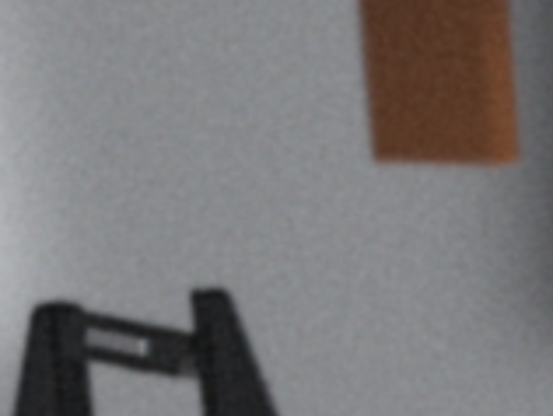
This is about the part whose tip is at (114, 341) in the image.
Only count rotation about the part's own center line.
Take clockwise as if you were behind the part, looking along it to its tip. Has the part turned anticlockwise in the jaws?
Yes
